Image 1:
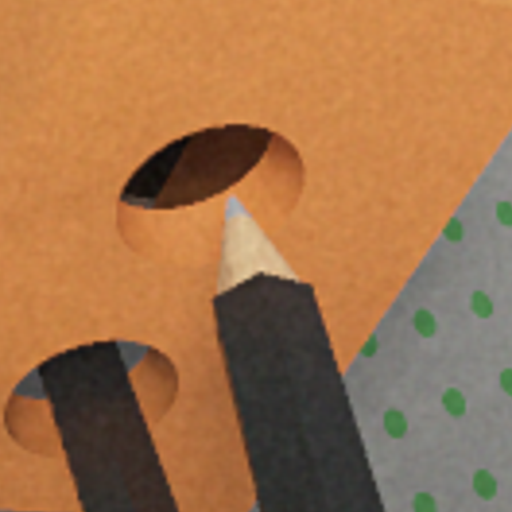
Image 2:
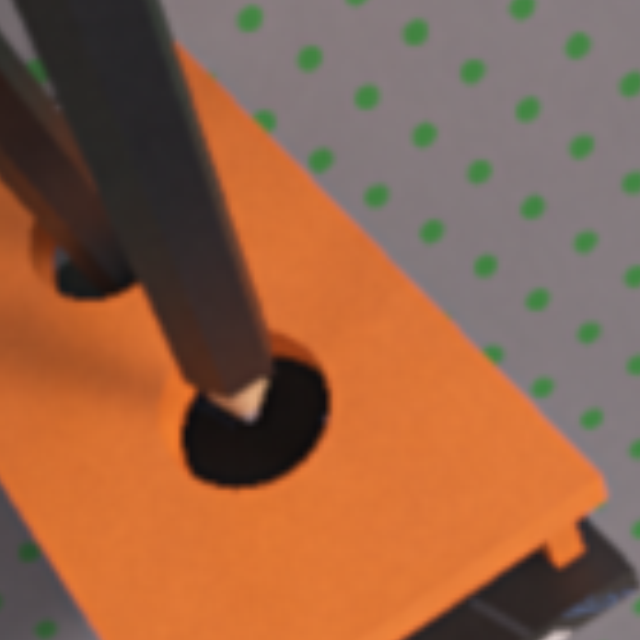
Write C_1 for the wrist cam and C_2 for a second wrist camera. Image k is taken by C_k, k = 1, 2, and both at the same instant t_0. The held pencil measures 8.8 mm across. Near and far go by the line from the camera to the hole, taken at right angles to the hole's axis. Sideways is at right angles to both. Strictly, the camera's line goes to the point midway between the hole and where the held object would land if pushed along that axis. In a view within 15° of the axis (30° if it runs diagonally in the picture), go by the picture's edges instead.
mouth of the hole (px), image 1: (210, 197)
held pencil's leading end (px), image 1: (232, 200)
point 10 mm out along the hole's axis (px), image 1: (254, 289)
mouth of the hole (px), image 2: (242, 407)
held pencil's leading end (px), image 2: (249, 415)
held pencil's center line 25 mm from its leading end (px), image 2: (195, 276)
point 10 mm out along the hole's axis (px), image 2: (211, 370)
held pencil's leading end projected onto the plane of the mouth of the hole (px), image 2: (256, 424)
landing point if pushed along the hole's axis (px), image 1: (221, 177)

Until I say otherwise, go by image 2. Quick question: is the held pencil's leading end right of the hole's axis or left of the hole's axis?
right

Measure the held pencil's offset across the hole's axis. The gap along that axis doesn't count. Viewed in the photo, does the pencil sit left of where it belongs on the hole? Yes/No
No

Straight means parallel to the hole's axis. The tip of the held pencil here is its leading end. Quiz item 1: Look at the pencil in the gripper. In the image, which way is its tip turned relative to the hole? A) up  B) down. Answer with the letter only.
B

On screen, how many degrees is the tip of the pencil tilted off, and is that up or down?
6°, down

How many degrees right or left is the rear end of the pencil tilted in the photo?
6° right.

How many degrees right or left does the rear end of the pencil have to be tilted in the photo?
6° left.

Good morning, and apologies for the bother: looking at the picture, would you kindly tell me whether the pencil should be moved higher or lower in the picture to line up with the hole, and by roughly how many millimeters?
Higher, by 2 mm

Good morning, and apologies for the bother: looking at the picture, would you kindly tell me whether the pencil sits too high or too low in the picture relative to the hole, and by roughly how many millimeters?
Too low, by 2 mm
